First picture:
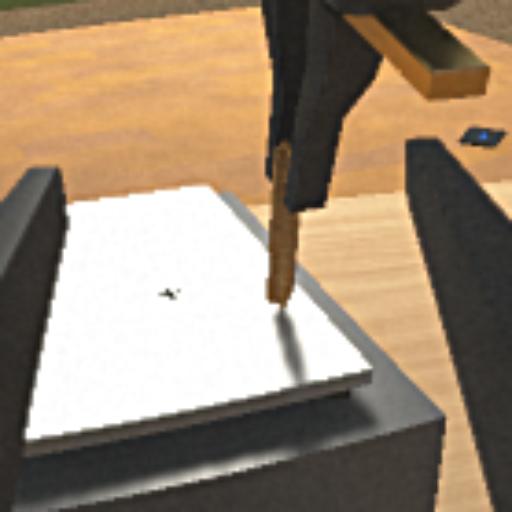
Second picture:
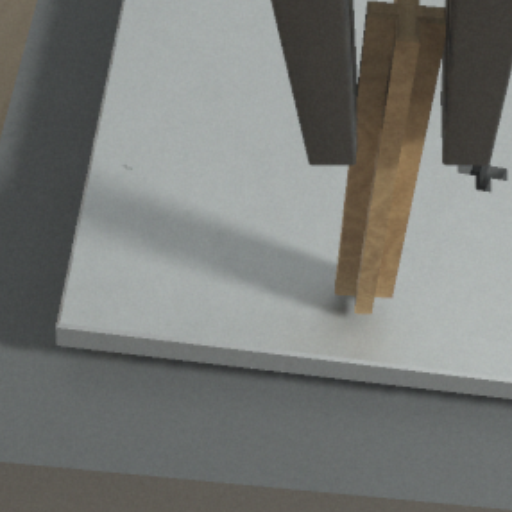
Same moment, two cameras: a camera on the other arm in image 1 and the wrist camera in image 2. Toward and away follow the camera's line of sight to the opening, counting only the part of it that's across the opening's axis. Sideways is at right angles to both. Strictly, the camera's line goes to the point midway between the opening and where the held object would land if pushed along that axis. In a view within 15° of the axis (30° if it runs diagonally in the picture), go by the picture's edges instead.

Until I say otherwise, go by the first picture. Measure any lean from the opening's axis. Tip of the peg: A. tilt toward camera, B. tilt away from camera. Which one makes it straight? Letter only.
A

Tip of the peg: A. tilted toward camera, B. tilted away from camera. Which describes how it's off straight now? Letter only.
B

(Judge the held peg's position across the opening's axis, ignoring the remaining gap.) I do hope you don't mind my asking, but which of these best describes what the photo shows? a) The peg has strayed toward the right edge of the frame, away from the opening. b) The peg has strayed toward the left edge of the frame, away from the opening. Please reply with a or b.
a

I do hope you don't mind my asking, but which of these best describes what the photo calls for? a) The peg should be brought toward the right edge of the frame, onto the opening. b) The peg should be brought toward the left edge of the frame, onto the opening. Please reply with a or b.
b

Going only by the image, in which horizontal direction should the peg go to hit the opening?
Leftward

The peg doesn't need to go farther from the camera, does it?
Yes, it does.

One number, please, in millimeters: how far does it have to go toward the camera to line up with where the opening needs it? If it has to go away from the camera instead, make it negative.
-8 mm

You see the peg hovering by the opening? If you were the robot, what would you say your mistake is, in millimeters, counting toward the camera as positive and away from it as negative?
+8 mm

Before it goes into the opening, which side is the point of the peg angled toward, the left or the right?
It's angled toward the left.

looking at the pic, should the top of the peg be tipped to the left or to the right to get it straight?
left
